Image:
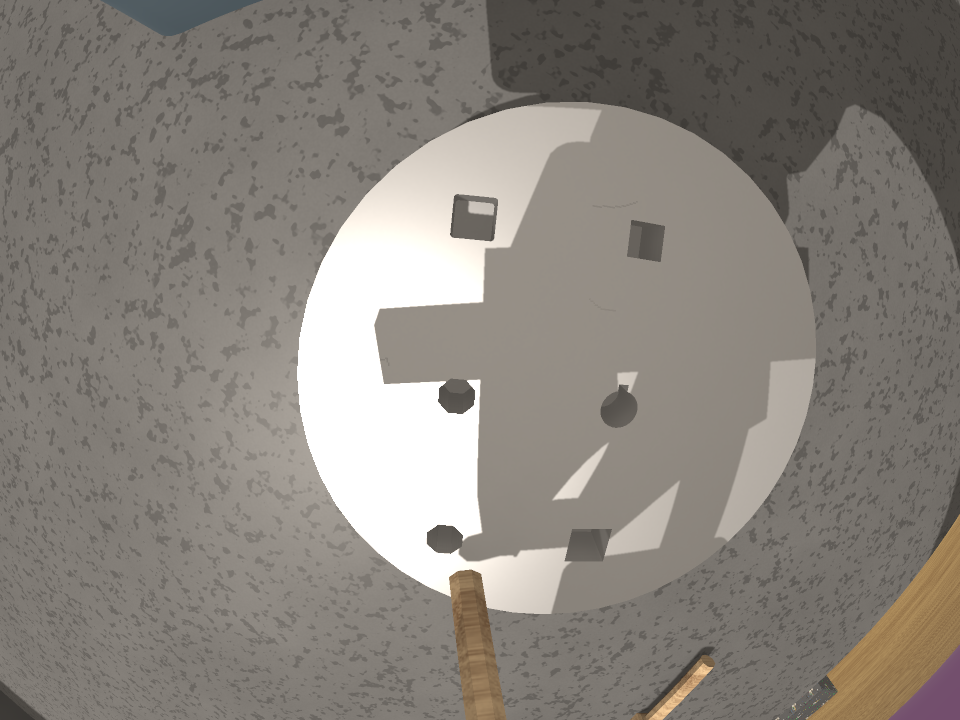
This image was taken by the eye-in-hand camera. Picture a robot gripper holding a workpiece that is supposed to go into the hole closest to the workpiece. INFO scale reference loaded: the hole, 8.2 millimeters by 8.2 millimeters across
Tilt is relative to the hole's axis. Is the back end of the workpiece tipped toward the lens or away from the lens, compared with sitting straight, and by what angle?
Away from the lens, 14.2°

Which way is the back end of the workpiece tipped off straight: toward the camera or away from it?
The back end is tipped away from the camera.

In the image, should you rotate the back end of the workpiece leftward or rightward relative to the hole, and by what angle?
Leftward, 6.5°

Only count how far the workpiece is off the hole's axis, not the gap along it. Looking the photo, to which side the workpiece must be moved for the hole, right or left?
Left

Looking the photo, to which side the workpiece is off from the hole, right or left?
Right

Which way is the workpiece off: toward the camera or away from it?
Away from the camera, 5.4 mm.

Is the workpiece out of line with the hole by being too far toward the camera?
No

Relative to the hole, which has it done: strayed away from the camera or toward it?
away
